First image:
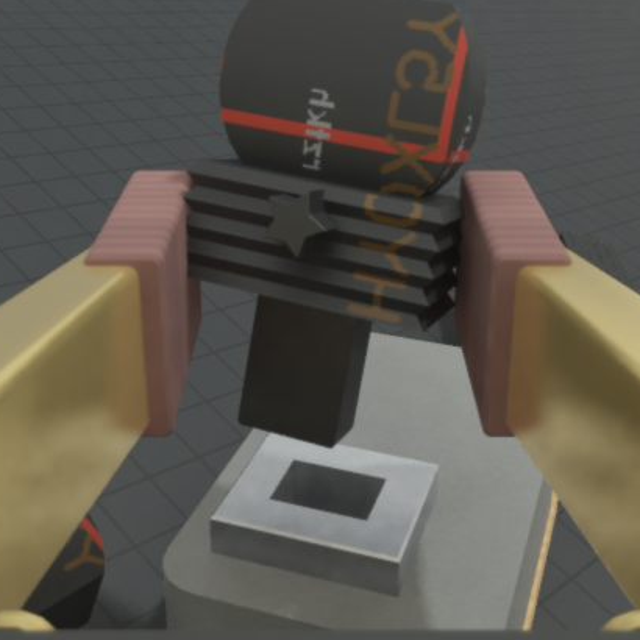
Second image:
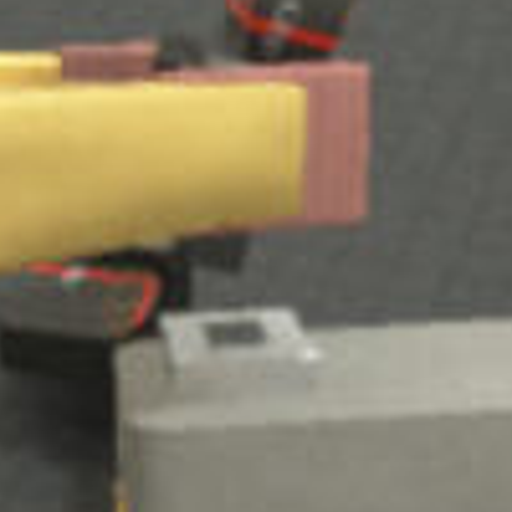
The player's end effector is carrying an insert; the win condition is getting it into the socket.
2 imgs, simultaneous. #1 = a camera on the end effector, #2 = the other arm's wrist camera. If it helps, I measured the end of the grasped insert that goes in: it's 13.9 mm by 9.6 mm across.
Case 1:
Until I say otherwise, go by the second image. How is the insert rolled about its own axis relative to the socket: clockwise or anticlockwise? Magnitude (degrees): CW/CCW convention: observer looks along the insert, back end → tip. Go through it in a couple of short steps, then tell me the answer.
Across its tip, its midline runs from [180, 251] to [232, 264]
Matched to the socket, that would run from [180, 251] to [232, 264]
So it's rolled about 0°
Answer: 0°
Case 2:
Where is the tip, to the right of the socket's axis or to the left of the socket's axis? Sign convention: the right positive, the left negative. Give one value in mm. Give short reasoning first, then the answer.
Tip at [206, 257], socket at [235, 333]
Gap along the axis ≈ 12.4 mm
Pushed straight in, it lands at [208, 328]
Its miss has a component of 27.2 px to the left
Scale that way ≈ 5.9 px/mm
Offset = 27.2 / 5.9 = 4.6 mm
Answer: -4.6
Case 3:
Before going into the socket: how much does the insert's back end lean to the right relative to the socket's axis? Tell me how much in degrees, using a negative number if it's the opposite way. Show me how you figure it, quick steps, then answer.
Tip at [206, 257]
30 mm back along its center line: [258, 83]
If it were straight, that would be at [201, 76]
The difference has a component of 56.2 px to the right
At about 6.22 px/mm, that's 56.2 / 6.22 = 9.0 mm
Its back end leans asin(9.0 / 30) = 17° that way, so its tip points to the left
Answer: 17
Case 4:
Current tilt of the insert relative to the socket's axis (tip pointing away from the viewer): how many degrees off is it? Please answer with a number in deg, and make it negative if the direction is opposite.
2
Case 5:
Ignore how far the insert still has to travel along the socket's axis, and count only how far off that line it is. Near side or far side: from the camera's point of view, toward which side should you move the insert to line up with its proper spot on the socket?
Near side
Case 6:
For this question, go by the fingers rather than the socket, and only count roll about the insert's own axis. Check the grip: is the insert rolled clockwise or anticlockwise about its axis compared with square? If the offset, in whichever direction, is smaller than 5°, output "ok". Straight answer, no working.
Clockwise
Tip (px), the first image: [295, 427]
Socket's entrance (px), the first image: [328, 488]
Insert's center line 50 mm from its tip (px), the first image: [359, 66]
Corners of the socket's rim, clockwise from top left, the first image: [293, 459], [386, 478], [366, 520], [268, 499]
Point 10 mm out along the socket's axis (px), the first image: [329, 431]
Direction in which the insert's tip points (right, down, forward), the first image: [-0.17, 0.97, 0.16]
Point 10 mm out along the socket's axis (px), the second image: [234, 275]
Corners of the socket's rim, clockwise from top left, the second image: [200, 323], [259, 319], [272, 343], [209, 347]
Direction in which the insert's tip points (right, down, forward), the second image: [-0.25, 0.88, 0.39]
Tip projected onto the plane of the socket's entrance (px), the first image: [295, 500]
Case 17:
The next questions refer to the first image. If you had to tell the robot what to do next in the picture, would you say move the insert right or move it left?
I'd say move it right.
